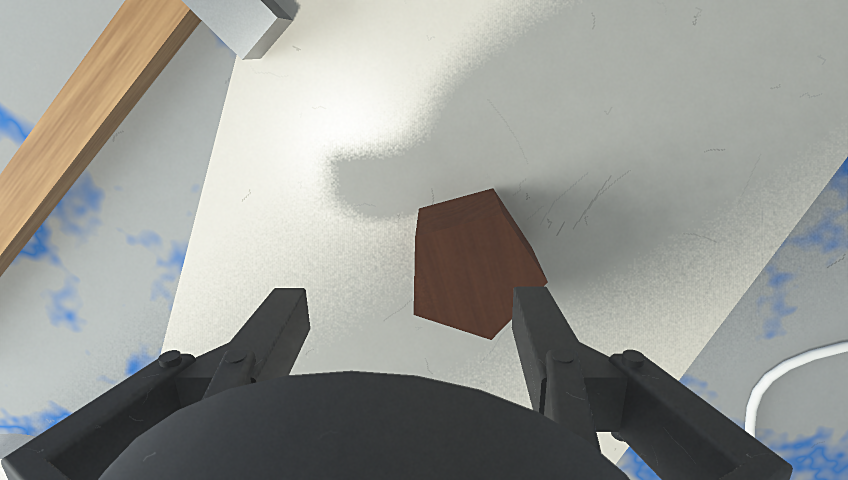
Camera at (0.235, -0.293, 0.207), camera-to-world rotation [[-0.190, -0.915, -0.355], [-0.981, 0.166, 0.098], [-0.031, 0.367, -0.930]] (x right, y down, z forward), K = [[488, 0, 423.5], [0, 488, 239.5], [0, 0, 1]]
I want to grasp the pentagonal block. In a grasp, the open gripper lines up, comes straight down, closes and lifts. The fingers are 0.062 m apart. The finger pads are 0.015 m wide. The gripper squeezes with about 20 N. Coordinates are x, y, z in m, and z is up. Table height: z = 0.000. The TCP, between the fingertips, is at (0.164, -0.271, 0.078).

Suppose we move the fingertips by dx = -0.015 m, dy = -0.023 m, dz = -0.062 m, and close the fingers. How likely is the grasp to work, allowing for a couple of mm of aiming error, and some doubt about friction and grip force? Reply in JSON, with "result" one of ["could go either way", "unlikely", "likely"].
{"result": "likely"}

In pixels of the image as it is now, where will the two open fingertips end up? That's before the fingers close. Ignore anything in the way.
(406, 258) and (552, 257)

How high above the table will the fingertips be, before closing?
0.016 m

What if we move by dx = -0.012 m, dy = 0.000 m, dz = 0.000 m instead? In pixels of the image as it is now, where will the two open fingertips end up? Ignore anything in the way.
(318, 341) and (517, 341)

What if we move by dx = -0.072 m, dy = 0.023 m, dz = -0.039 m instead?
(325, 414) and (468, 415)

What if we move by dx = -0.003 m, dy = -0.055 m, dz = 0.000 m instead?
(490, 289) and (703, 288)
